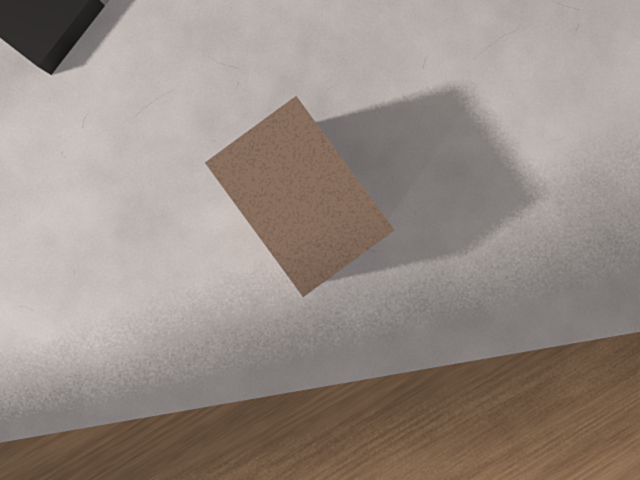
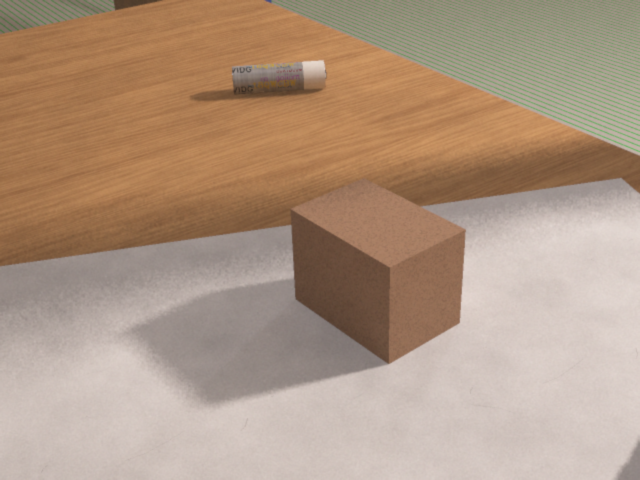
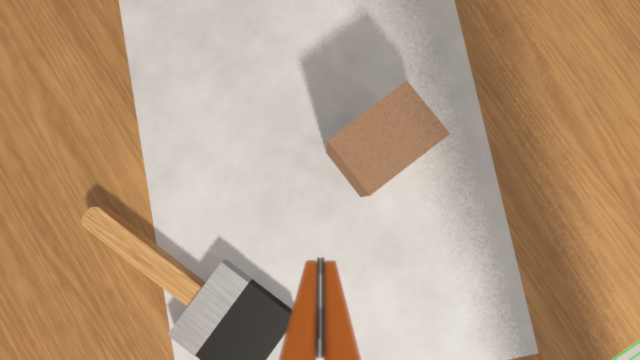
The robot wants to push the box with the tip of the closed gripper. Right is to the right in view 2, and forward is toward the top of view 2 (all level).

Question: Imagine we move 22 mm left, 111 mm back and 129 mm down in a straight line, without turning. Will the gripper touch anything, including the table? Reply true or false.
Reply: false
